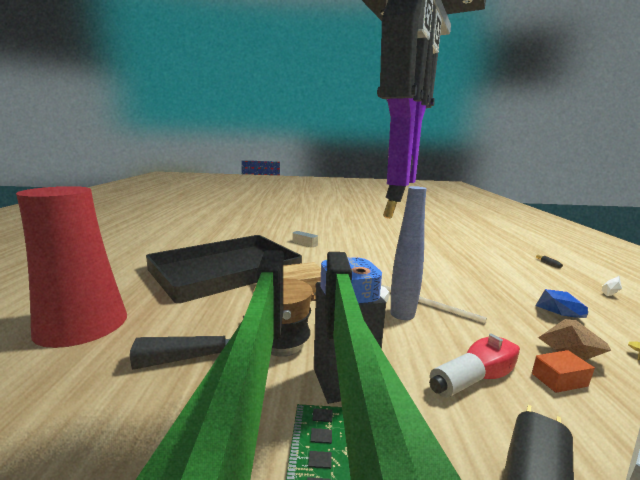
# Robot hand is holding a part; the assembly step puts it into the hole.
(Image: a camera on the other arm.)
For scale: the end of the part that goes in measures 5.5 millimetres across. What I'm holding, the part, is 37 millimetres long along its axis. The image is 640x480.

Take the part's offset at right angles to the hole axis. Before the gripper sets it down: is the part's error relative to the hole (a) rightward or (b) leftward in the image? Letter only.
a
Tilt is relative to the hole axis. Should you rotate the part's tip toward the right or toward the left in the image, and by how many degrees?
Toward the right, 12°
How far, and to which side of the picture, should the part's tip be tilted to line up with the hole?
12° to the right
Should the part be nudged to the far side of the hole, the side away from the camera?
No
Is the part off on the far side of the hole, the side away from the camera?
Yes
